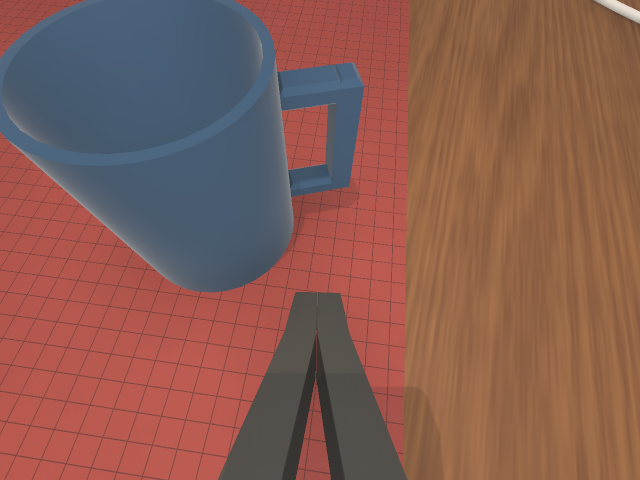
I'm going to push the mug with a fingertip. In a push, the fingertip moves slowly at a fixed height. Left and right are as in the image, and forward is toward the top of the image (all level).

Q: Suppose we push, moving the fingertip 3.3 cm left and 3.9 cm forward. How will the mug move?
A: It slides along with almost no turn.
